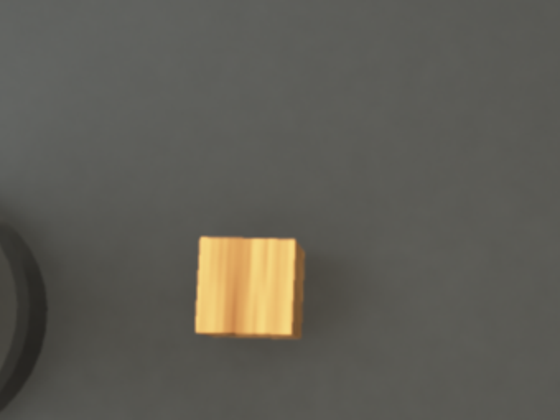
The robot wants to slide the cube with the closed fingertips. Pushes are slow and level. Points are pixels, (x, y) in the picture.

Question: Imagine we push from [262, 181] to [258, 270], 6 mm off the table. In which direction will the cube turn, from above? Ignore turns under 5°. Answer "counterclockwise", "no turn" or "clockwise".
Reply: no turn
